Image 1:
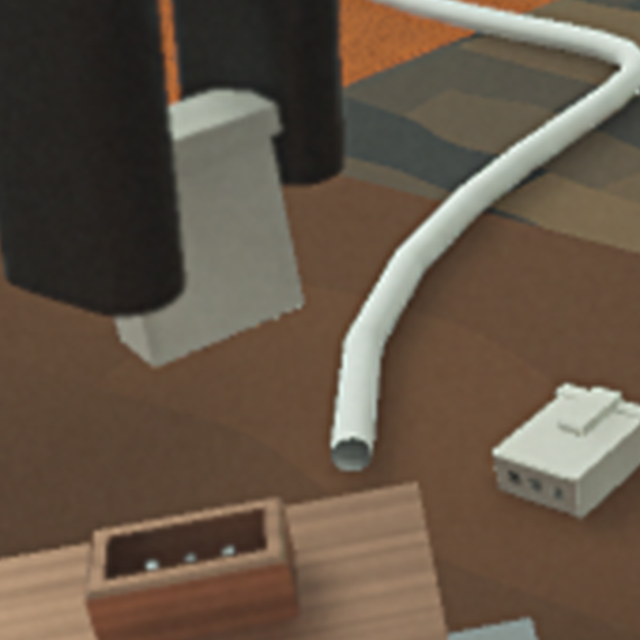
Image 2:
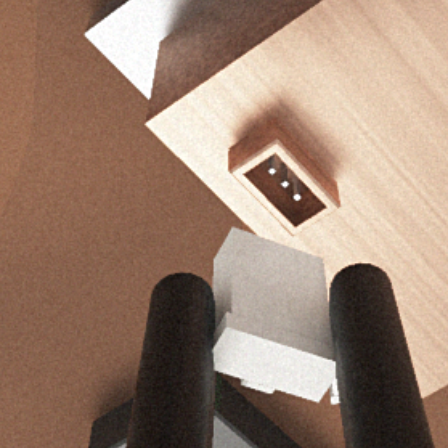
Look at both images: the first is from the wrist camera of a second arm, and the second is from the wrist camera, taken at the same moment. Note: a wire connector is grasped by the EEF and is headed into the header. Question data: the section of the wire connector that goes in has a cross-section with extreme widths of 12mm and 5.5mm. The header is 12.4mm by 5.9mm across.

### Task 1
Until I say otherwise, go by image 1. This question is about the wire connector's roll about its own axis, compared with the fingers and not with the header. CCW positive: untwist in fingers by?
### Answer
+28°
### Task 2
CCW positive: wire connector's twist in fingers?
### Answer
-28°
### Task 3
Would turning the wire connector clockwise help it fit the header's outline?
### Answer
Yes.
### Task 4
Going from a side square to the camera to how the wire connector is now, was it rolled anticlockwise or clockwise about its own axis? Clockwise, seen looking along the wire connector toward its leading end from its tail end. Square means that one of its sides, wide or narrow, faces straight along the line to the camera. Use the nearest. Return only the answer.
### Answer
anticlockwise
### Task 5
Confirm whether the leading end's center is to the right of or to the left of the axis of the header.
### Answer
right
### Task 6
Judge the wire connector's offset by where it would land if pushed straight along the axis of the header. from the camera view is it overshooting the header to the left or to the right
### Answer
to the right
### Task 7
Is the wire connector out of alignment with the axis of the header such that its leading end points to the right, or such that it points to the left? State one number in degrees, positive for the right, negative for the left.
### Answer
0
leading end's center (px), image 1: (214, 325)
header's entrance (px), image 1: (185, 543)
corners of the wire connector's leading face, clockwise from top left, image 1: (121, 343), (268, 283), (305, 308), (154, 371)
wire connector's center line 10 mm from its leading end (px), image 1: (184, 200)
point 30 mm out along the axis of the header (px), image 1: (94, 194)
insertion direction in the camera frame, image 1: [0.09, 0.86, 0.50]
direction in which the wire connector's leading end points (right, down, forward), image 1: [0.09, 0.86, 0.50]
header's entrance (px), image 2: (285, 191)
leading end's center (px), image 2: (268, 257)
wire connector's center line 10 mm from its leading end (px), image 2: (271, 322)
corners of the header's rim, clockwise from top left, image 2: (242, 174), (275, 152), (327, 207), (295, 228)
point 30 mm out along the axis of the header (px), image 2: (298, 364)
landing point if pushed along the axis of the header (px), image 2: (264, 161)
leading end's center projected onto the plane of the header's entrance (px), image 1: (262, 534)
